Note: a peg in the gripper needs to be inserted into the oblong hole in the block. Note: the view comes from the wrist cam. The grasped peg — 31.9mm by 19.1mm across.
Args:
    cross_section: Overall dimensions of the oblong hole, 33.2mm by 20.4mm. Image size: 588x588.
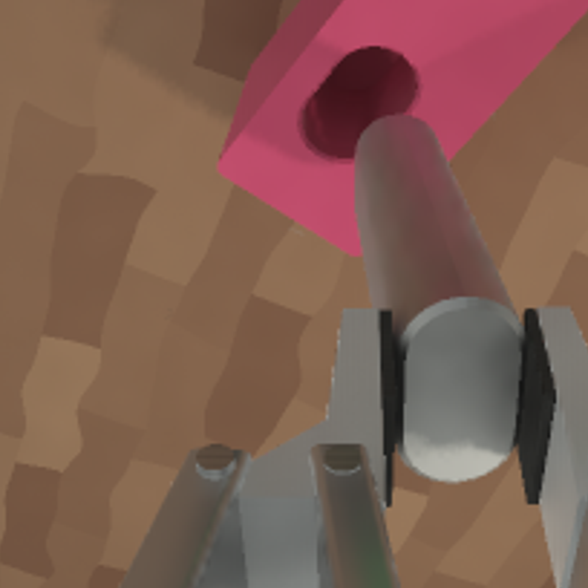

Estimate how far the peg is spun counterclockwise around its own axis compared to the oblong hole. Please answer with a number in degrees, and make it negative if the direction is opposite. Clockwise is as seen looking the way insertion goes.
35.8
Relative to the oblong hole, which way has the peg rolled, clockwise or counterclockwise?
counterclockwise
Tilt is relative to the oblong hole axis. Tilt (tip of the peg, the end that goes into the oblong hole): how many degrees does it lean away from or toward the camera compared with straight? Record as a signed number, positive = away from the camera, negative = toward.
12.2°
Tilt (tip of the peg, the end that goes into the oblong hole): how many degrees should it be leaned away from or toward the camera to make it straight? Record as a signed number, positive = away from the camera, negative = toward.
-12.2°
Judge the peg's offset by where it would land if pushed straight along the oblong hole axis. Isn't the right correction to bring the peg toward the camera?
Yes
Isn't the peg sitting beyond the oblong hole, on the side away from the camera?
Yes
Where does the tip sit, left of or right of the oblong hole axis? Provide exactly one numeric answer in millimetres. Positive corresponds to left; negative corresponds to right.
-10
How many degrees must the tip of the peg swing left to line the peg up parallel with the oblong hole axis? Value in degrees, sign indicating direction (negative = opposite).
-6.3
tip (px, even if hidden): (396, 180)
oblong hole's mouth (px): (358, 105)
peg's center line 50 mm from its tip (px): (425, 274)
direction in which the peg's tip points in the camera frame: [-0.06, -0.40, 0.91]
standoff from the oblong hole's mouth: 23 mm
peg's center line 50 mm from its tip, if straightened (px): (389, 322)
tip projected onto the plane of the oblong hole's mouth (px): (399, 131)
